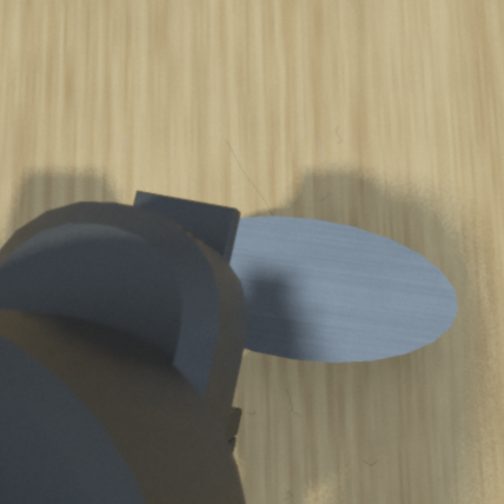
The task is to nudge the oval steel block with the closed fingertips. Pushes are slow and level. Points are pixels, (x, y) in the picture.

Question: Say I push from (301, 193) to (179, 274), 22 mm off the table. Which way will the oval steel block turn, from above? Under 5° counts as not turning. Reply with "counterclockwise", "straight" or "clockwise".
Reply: counterclockwise
